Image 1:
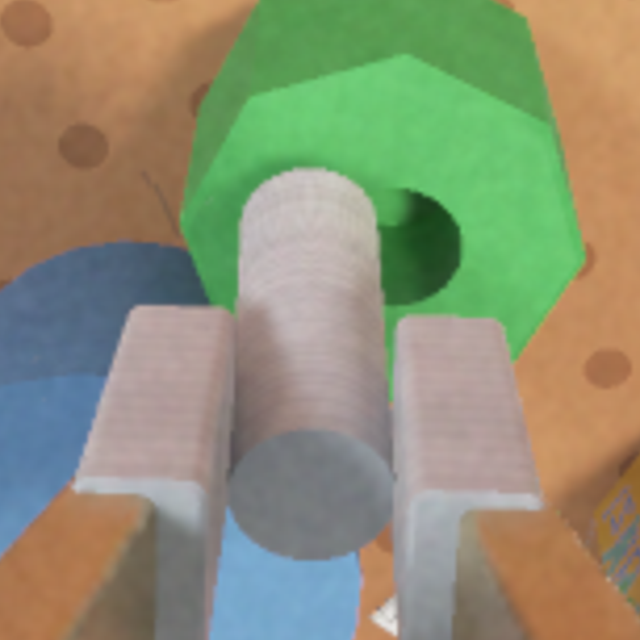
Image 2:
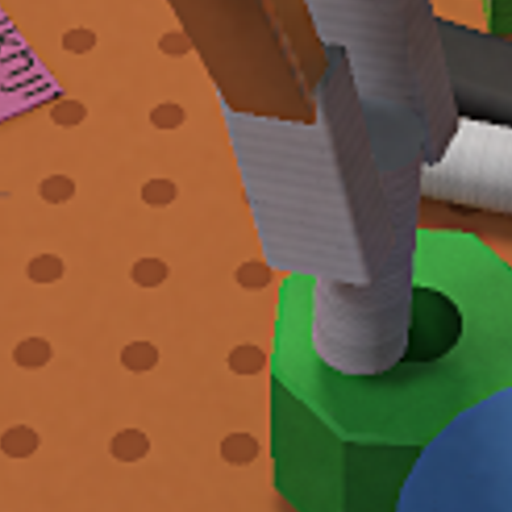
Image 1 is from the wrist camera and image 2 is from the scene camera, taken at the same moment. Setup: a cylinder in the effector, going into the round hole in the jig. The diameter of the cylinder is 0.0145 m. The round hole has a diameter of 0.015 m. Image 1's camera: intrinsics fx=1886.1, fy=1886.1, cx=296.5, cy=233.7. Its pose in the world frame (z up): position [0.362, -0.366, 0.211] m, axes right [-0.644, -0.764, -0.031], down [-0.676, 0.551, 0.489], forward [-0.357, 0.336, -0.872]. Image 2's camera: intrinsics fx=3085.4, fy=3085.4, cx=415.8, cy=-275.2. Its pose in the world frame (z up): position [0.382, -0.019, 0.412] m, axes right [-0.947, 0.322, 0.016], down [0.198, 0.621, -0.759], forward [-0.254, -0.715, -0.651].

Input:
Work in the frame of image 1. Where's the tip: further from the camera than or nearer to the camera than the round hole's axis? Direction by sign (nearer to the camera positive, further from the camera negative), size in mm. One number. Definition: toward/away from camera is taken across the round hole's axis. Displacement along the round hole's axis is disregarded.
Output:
5

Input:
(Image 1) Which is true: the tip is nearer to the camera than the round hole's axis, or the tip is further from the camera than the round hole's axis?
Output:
nearer

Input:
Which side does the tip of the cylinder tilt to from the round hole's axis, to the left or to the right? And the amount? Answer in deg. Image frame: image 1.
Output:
left, 1.8°

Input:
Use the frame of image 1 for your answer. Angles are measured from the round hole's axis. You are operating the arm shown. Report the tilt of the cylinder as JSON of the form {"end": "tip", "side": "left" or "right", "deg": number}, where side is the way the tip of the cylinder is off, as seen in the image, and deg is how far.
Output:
{"end": "tip", "side": "left", "deg": 1.8}

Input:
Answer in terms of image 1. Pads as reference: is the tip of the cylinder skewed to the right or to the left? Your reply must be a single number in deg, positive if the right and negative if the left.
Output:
-1.8

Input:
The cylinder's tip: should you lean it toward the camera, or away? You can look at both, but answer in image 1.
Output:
away
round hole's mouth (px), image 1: [394, 248]
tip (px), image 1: [309, 228]
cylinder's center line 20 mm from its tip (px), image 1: [310, 333]
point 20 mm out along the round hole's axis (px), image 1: [397, 346]
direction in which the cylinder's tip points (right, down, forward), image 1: [0.00, -0.52, 0.86]
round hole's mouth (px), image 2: [414, 323]
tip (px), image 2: [360, 337]
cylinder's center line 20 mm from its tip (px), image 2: [366, 250]
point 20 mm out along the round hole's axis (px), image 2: [416, 239]
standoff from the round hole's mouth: 5 mm
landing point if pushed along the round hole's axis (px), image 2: [360, 358]
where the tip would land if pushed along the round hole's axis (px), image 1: [310, 204]
